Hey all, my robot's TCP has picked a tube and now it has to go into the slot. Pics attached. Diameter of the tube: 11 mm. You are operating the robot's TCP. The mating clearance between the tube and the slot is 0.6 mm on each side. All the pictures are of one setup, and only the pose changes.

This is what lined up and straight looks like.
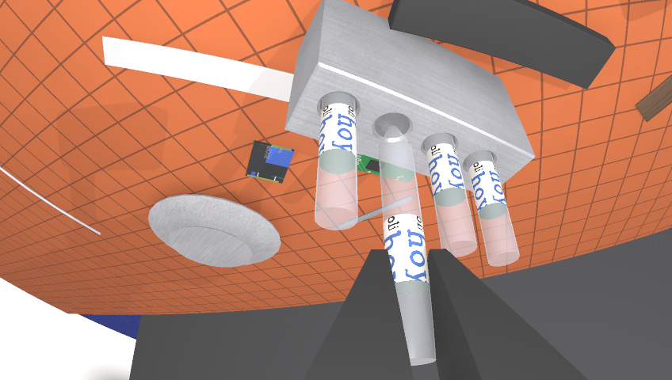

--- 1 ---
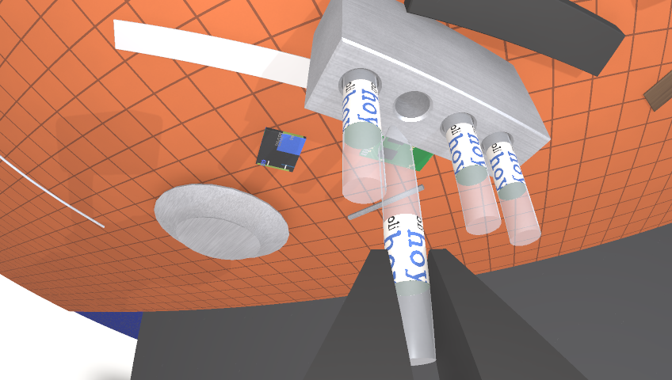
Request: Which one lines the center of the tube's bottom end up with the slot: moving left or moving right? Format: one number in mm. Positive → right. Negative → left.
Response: 8.0

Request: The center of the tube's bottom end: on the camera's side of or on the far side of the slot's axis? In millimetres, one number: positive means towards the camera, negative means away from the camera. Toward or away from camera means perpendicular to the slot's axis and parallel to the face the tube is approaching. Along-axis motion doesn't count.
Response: -4.1

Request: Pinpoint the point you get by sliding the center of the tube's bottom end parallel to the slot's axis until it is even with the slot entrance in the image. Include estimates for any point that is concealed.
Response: (391, 118)

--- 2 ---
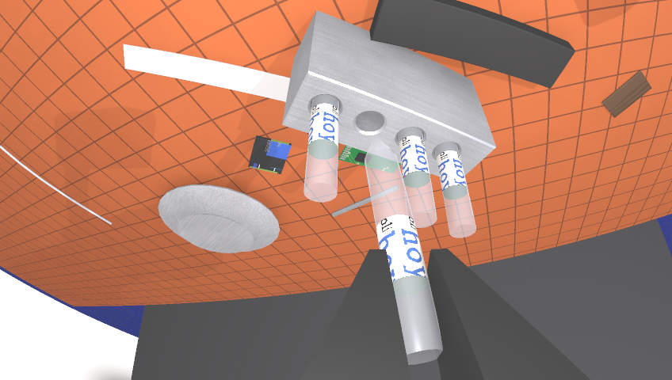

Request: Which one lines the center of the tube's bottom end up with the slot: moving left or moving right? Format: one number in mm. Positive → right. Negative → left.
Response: -1.9

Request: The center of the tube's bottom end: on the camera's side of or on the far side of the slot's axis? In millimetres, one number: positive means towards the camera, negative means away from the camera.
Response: 12.3

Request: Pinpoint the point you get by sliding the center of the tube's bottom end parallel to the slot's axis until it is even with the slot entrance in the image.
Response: (373, 100)

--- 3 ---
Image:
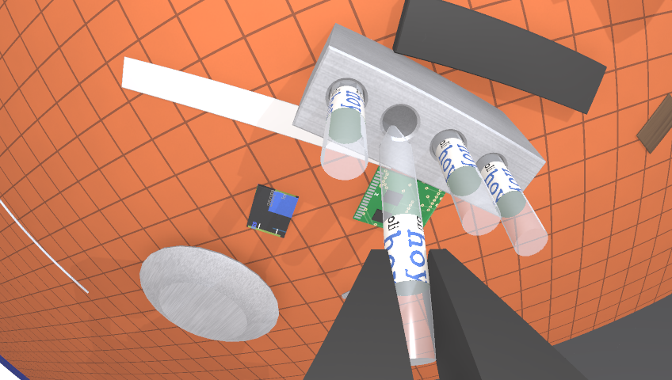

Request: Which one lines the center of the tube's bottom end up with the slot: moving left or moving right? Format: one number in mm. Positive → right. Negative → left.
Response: 3.0

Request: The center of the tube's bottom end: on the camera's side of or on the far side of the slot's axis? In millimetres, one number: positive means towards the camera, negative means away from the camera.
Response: -0.9

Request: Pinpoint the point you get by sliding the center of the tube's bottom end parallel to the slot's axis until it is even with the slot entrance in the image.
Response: (392, 127)
